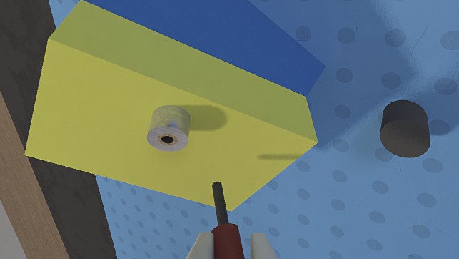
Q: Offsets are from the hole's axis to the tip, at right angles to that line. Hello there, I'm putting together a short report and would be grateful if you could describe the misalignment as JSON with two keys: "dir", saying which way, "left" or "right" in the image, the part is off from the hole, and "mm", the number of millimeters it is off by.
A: {"dir": "right", "mm": 20.0}
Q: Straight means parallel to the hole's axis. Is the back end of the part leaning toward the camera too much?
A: Yes
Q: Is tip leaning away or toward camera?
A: away
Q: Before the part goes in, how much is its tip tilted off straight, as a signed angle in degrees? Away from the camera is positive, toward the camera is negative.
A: +3.5°
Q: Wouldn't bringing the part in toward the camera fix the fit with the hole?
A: Yes
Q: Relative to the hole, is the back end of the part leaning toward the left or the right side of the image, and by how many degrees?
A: Toward the right side, 10.7 degrees
